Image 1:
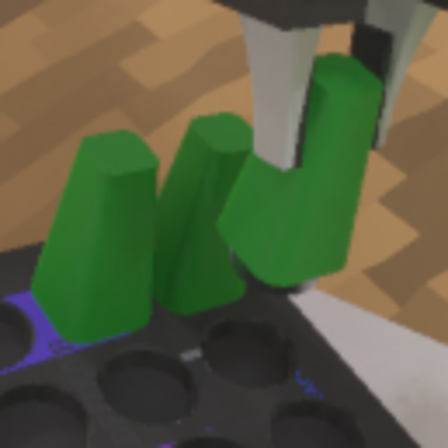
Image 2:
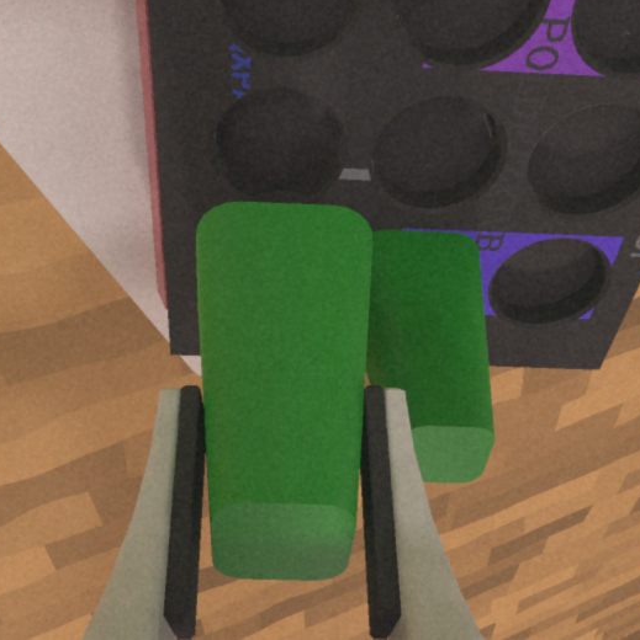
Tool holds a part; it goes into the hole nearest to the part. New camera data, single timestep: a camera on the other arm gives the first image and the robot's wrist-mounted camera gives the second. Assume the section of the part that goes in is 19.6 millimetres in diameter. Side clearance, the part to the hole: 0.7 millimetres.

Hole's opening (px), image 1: [249, 350]
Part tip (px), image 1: [274, 264]
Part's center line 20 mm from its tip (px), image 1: [301, 186]
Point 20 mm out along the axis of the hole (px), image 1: [271, 282]
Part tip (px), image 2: [282, 247]
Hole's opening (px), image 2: [278, 151]
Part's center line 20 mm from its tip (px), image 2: [282, 350]
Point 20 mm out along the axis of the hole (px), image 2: [277, 224]
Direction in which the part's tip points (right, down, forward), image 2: [0.00, -0.67, 0.74]
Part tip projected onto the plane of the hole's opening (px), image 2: [282, 152]
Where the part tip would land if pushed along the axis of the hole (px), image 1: [246, 350]

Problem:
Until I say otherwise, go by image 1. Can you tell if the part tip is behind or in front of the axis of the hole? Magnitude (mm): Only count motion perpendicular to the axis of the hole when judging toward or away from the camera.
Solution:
0.3 mm in front

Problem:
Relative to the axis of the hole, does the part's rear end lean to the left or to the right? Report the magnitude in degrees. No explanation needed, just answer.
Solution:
0.0°

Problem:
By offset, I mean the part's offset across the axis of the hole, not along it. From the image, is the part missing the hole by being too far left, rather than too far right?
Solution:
Yes
